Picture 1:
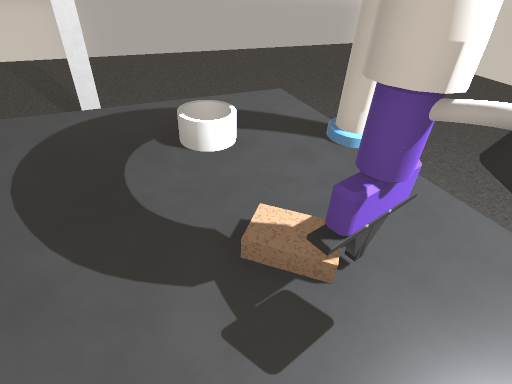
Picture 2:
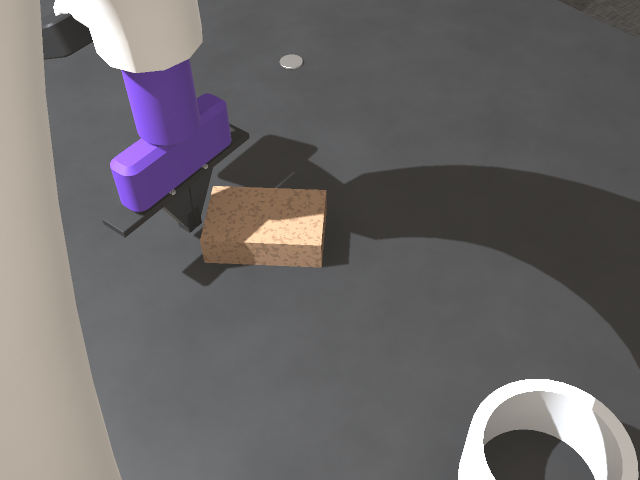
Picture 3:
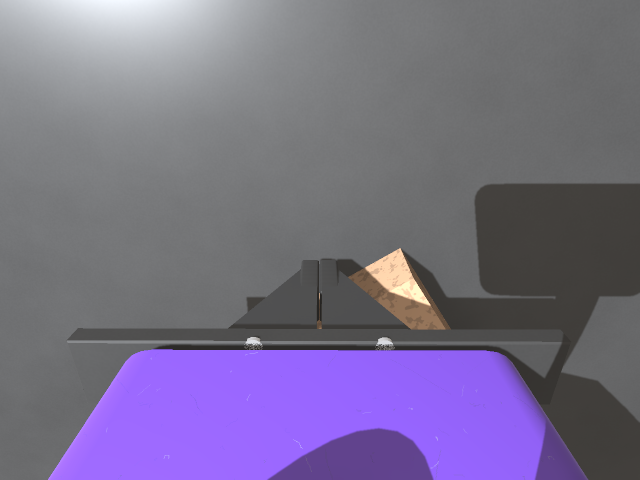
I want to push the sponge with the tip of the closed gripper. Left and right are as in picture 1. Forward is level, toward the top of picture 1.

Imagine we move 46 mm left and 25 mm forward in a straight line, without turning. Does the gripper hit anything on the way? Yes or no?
Yes
